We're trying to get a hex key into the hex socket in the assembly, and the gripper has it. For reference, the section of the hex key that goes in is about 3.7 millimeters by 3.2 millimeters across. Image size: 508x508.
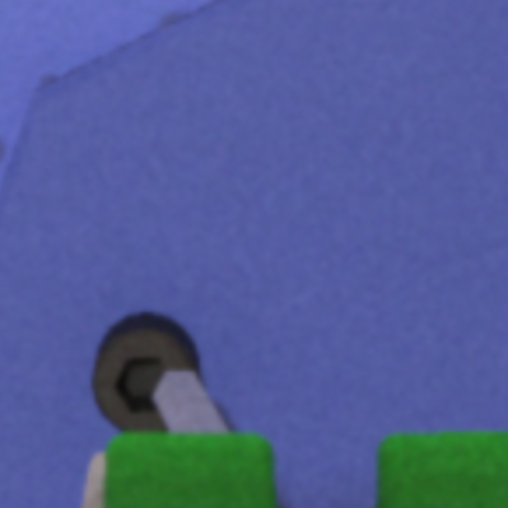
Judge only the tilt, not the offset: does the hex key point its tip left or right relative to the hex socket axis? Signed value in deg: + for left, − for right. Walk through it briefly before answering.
Tip at (179, 394)
10 mm back along its center line: (198, 429)
If it were straight, that would be at (175, 439)
The difference has a component of 21.4 px right
At about 15.63 px/mm, that's 21.4 / 15.63 = 1.4 mm
Its back end leans asin(1.4 / 10) = 8° that way, so its tip points left
Final answer: 8

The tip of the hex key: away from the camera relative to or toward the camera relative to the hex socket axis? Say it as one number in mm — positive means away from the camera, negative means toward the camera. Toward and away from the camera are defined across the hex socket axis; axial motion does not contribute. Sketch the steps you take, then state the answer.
Tip at (179, 394), hex socket at (144, 384)
Gap along the axis ≈ 10.6 mm
Pushed straight in, it lands at (183, 352)
Its miss has a component of 36.7 px toward the camera
Scale that way ≈ 13.86 px/mm
Offset = 36.7 / 13.86 = 2.6 mm
Final answer: -2.6

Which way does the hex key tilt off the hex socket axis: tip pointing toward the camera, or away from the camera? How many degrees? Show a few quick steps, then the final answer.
Tip at (179, 394)
10 mm back along its center line: (198, 429)
If it were straight, that would be at (175, 439)
The difference has a component of 12.5 px toward the camera
At about 15.57 px/mm, that's 12.5 / 15.57 = 0.8 mm
Its back end leans asin(0.8 / 10) = 5° that way, so its tip points away from the camera
Final answer: Away, 5°

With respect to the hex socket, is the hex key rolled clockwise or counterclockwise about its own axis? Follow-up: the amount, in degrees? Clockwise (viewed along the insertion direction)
Clockwise, 3°

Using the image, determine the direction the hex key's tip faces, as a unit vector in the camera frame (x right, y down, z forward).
[-0.09, 0.07, 0.99]

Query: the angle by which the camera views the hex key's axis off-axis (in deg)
14°

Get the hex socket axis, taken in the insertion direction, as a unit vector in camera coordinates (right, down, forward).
[0.05, 0.00, 1.00]

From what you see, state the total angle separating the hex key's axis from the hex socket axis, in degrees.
9°
